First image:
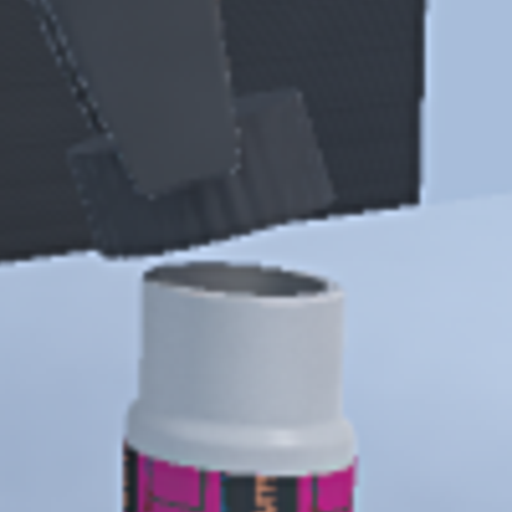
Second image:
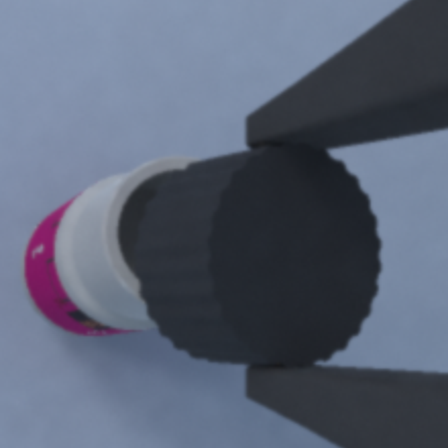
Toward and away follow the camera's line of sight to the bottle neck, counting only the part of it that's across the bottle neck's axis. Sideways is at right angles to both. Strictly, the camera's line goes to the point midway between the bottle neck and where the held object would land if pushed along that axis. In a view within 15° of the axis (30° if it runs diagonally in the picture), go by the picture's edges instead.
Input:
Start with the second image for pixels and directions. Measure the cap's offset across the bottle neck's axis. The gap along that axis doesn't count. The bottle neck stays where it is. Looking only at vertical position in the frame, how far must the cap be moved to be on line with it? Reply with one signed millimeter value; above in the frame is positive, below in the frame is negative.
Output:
+6 mm

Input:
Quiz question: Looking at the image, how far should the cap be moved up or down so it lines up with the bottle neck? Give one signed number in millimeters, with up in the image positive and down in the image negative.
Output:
+6 mm

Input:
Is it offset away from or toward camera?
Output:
Away

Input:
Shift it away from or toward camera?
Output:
Toward

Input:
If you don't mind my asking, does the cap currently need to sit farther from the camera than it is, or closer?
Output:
closer

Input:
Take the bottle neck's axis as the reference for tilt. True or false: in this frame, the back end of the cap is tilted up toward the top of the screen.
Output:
False

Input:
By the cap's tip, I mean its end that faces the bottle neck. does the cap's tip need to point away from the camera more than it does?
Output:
yes

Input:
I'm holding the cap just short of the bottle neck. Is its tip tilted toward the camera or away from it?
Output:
Toward the camera.
